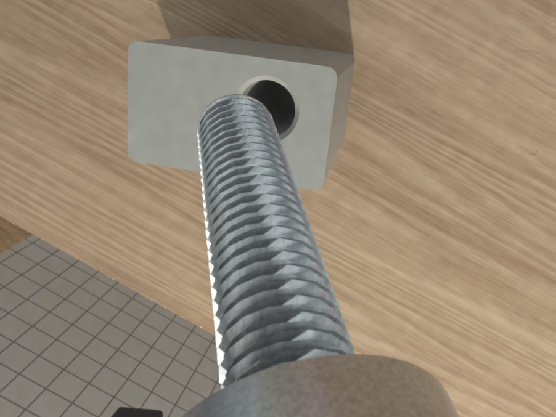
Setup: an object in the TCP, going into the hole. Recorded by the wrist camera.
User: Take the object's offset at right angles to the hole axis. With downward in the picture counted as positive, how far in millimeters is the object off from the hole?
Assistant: -4 mm
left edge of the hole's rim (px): [237, 109]
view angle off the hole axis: 17°
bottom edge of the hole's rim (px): [266, 138]
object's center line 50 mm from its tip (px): [263, 253]
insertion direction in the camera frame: [0.15, -0.30, 0.94]
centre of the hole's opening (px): [265, 109]
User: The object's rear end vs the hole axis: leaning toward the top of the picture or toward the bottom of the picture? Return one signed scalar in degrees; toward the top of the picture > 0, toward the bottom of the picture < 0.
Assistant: -16
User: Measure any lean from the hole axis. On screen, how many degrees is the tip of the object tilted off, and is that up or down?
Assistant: 16°, up
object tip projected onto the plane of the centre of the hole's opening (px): [280, 98]
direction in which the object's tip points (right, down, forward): [-0.22, -0.55, 0.80]
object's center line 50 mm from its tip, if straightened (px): [149, 183]
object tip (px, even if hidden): [235, 127]
